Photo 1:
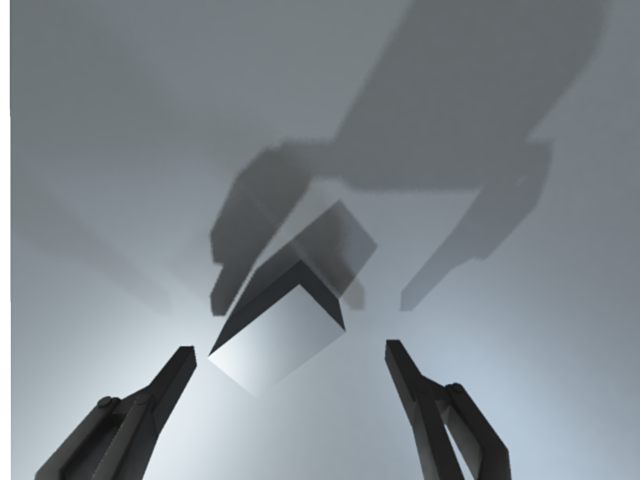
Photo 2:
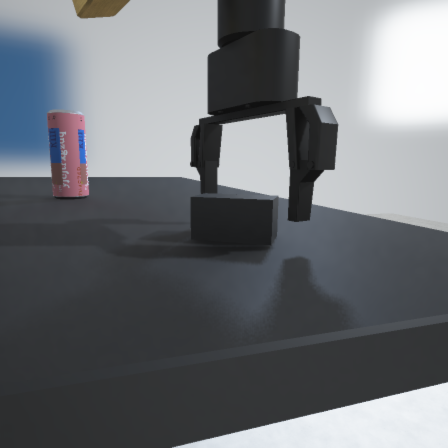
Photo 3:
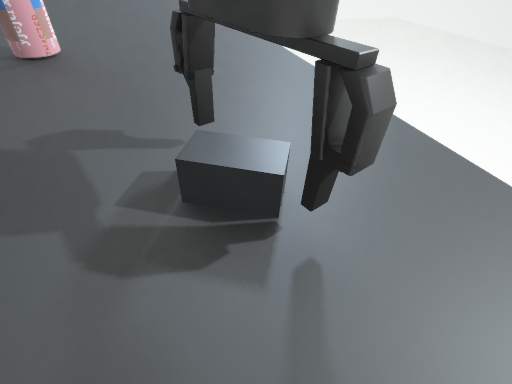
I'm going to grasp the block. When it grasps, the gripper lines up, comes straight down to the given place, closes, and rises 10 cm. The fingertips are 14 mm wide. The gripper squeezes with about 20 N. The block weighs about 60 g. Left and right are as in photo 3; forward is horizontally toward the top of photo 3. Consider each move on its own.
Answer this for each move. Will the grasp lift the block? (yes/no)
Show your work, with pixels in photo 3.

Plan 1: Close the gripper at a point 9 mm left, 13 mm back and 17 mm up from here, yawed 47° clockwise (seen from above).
Open fingertips: (211, 203) and (249, 105)
Their height above the table: 36 mm
Way in: clear.
Between the pads: nothing. They close 4 mm short of it.
Answer: no

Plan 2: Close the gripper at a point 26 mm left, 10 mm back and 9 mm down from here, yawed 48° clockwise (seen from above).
Open fingertips: (179, 236) and (228, 135)
Their height above the table: 10 mm
Way in: clear.
The fingers overlap it by 22 mm from their tips.
Width at the pads: 34 mm
Once gripped, the pads press on it head-on.
Weight: about 60 g
Center of mass: (236, 172), 18 mm horizontally from the middle of where it's gripped
The pads can hold that.
Answer: yes

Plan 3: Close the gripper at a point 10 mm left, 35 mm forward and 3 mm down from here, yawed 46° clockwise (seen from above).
Open fingertips: (222, 174) and (247, 104)
Their height above the table: 16 mm
Way in: a finger hits the block at (230, 161).
Answer: no

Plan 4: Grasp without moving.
Open fingertips: (207, 124) and (308, 198)
Their height above the table: 19 mm
Way in: clear.
The fingers overlap it by 13 mm from their tips.
They meet a corner or a slope.
That's too steep for friction to hold.
Answer: no

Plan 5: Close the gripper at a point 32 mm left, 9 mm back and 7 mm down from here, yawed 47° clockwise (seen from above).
Open fingertips: (169, 231) and (219, 131)
Their height above the table: 13 mm
Way in: clear.
The fingers overlap it by 19 mm from their tips.
Width at the pads: 34 mm
Once gripped, the pads press on it head-on.
Weight: about 60 g
Center of mass: (236, 172), 26 mm horizontally from the middle of where it's gripped
The pads can hold that.
Answer: yes
